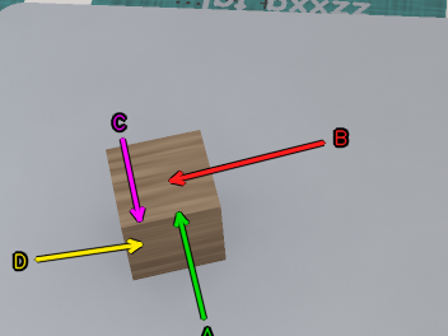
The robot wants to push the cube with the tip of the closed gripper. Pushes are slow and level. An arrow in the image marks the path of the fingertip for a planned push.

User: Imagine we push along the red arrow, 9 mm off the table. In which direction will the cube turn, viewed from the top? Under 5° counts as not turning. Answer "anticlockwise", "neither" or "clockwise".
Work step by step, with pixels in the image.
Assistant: The push goes from (322, 142) to (171, 180).
In the image, it goes mostly left.
The center of mass is at (166, 205). Projected to the push's height, it's at (168, 215).
The push's line passes above the center of mass.
Pushing left, above the center of mass, turns it counterclockwise.
Answer: anticlockwise
